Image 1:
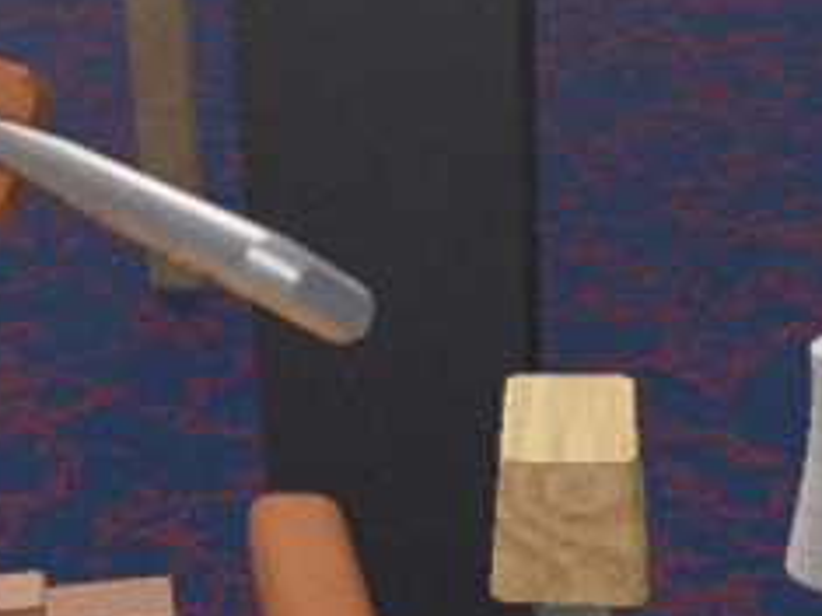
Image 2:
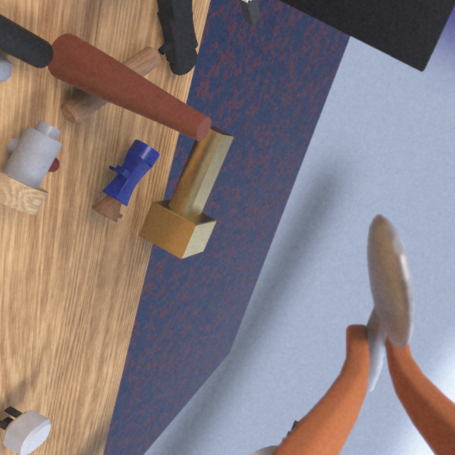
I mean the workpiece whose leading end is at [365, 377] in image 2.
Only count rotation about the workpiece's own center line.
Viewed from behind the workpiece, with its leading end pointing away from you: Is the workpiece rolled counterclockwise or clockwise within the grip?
counterclockwise

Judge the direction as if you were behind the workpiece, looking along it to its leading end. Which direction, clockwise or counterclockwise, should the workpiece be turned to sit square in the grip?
clockwise
